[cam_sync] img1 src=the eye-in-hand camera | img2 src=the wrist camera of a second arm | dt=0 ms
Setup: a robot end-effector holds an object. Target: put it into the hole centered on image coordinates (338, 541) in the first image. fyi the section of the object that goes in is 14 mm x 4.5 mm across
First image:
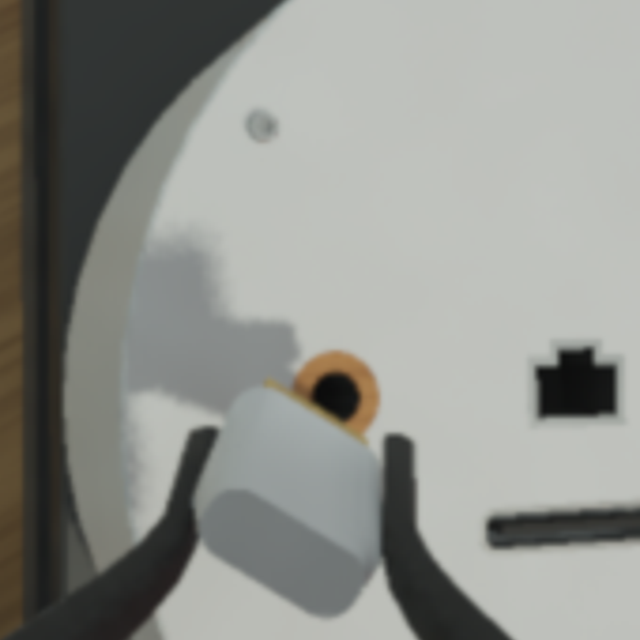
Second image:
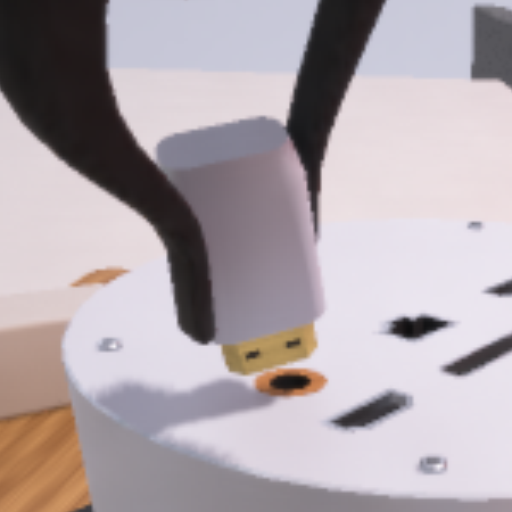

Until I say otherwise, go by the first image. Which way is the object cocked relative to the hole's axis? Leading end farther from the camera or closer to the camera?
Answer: farther

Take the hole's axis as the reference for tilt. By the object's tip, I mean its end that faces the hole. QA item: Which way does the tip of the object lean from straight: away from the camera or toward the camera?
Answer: The tip leans 16° away from the camera.

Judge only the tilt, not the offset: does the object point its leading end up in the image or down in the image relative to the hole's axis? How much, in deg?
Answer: up, 20 degrees

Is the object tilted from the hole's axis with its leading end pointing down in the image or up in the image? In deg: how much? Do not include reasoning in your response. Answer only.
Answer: up, 20 degrees

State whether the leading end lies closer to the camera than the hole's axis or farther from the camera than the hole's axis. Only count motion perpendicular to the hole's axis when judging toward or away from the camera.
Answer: closer

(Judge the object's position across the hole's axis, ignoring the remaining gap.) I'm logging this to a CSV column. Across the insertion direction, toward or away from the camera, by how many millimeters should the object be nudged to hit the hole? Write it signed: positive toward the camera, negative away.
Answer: -10.1

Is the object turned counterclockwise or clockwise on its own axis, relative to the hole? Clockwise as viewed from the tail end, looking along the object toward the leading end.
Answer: clockwise

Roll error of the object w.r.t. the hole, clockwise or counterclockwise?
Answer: clockwise
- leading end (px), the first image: [308, 423]
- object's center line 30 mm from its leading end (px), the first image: [289, 517]
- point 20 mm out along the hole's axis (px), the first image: [398, 567]
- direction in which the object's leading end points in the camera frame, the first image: [0.07, -0.18, 0.98]
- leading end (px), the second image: [273, 358]
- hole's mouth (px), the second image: [373, 411]
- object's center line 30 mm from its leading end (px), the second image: [236, 200]
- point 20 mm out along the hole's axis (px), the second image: [369, 286]
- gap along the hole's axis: 0.0066 m
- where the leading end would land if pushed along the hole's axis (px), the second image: [276, 397]
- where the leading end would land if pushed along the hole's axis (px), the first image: [292, 420]

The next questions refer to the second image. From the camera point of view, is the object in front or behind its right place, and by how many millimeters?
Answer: Behind, 6.4 mm

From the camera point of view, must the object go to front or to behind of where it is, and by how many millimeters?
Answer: To front, 6.4 mm
